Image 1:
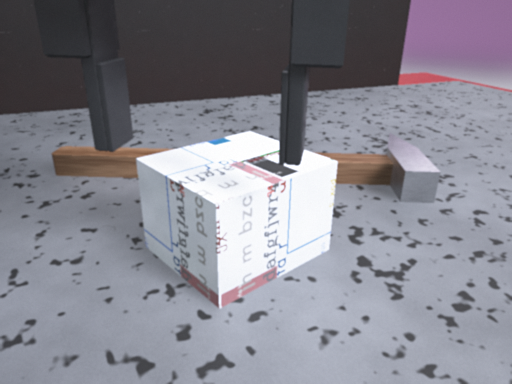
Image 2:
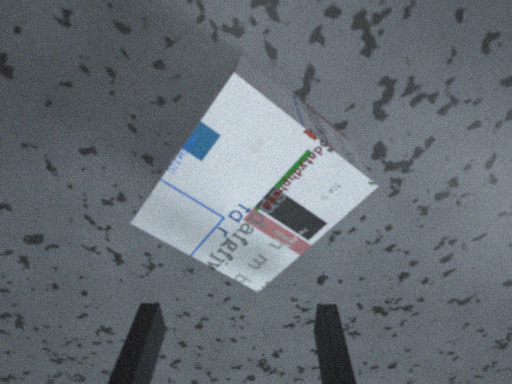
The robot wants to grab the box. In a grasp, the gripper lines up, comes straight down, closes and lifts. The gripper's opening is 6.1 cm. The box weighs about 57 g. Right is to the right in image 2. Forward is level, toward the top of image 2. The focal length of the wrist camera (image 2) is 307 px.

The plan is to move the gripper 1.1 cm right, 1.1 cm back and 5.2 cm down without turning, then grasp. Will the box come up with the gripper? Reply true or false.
false

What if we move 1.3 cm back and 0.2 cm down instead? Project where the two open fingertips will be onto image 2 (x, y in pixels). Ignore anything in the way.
(169, 329) and (311, 330)

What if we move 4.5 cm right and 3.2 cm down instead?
(273, 261) and (399, 261)
